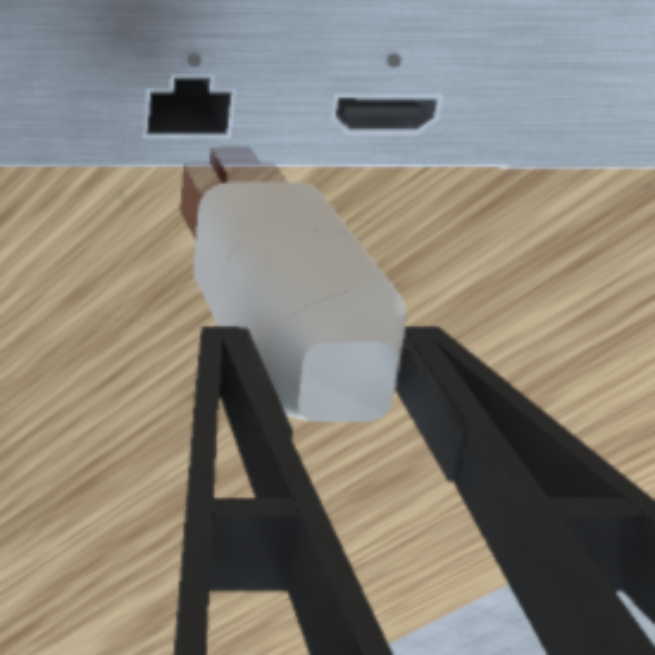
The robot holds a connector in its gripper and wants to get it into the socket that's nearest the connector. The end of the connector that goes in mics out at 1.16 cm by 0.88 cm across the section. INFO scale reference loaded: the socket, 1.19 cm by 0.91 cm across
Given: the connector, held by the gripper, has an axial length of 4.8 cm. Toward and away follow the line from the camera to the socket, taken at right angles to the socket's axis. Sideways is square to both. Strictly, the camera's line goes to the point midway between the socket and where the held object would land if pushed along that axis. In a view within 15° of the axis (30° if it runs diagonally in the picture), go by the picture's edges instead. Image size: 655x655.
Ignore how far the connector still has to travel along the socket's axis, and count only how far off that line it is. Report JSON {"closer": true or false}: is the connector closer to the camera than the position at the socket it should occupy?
{"closer": true}

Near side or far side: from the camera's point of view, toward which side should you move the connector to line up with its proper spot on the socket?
Far side

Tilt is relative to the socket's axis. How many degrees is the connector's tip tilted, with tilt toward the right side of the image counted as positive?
-2°

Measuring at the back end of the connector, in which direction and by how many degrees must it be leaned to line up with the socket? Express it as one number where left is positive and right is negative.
+2°

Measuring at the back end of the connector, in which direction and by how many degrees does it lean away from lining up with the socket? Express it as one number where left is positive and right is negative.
-2°

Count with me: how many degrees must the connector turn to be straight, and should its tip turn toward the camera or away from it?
3 degrees, toward the camera.
